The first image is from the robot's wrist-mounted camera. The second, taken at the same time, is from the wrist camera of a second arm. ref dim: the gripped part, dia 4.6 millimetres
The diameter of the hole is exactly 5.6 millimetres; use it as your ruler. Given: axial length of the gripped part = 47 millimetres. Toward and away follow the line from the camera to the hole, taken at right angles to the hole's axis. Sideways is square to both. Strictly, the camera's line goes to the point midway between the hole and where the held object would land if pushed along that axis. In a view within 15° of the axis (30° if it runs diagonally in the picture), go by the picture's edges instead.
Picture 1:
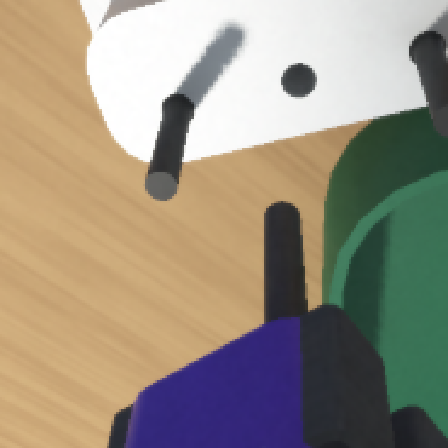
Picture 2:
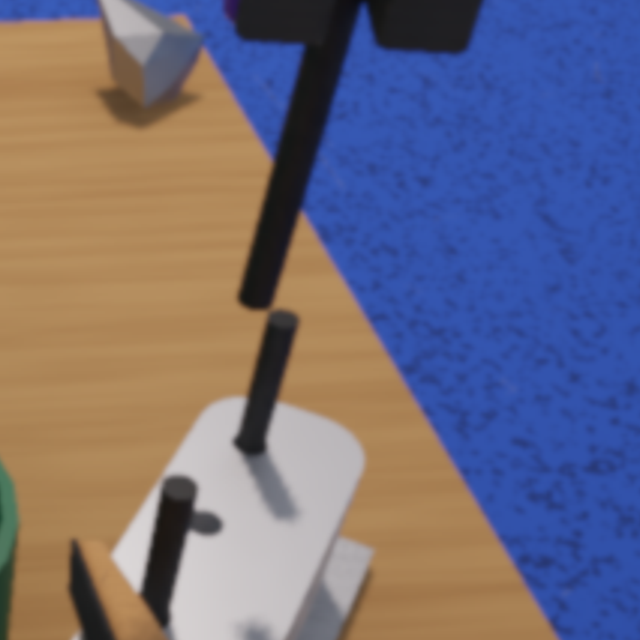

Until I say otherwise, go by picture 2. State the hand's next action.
Tilt the gripped part's back end 2° away from the camera, pivoting on its tip. Shift the gripped part 1 mm right and 3 mm towards the camera. Then guide it straight in.
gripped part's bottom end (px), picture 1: x=282, y=218
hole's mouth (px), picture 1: x=299, y=80
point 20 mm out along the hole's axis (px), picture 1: x=300, y=139
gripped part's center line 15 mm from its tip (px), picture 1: x=284, y=285
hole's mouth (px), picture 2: x=204, y=523
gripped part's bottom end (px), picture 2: x=255, y=300
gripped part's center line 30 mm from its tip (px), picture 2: x=317, y=79
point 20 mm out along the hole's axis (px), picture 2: x=229, y=420
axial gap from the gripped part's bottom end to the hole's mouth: 38 mm
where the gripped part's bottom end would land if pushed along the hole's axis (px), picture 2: x=204, y=508
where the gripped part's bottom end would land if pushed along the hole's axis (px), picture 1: x=282, y=91

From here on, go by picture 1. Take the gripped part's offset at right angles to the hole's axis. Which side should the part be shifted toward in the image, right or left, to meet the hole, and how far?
Right, 3 mm

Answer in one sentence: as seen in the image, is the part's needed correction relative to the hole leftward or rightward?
Its needed correction is rightward.
